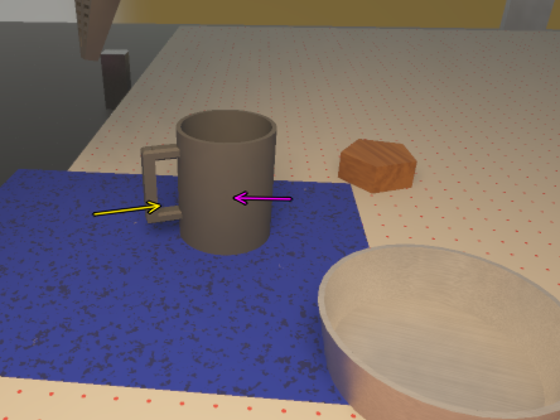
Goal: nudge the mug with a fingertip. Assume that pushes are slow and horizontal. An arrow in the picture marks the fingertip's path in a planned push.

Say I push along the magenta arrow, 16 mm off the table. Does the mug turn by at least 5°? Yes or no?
Yes
